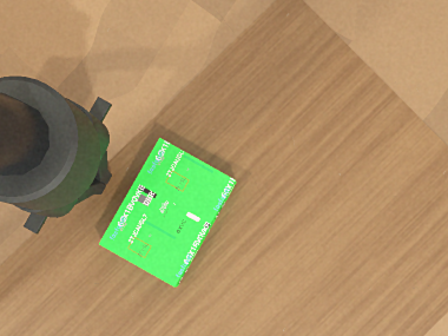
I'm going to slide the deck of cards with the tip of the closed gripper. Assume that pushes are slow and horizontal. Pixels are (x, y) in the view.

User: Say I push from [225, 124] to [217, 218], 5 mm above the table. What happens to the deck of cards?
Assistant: It slides, and turns clockwise by about 30° (seen from above).
